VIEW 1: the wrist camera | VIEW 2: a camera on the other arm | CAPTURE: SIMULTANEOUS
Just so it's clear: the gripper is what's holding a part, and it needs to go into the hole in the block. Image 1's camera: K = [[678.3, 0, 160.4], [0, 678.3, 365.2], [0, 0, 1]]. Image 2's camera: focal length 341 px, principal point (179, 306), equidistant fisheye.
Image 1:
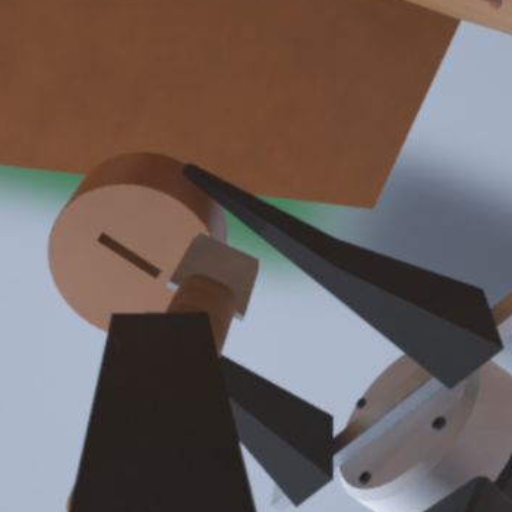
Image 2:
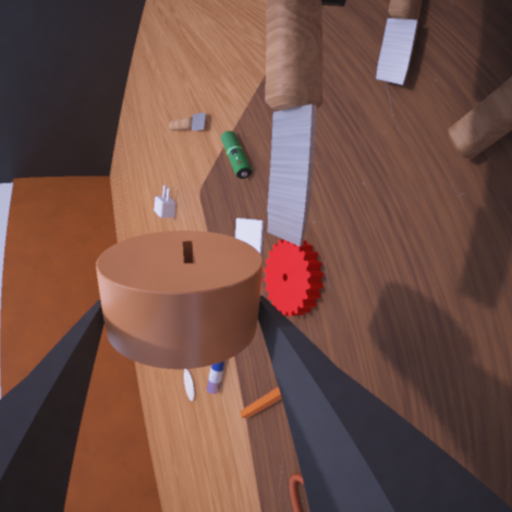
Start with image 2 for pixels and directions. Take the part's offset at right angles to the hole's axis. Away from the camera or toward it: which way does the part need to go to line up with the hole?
away
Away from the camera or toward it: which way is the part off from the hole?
toward
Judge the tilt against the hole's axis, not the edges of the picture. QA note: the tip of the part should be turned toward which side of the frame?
Right
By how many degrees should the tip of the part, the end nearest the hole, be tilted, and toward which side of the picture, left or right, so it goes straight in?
2° to the right
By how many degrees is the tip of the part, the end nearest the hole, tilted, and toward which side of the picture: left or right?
2° to the left
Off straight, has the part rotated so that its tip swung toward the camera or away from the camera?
Toward the camera
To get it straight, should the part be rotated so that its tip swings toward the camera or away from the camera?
Away from the camera
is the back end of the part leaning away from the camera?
yes
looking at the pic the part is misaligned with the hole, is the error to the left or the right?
to the right
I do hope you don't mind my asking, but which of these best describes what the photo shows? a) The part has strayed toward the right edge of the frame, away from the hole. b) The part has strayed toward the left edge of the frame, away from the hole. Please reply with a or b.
a
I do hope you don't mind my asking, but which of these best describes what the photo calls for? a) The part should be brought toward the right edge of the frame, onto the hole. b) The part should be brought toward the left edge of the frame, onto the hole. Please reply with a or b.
b
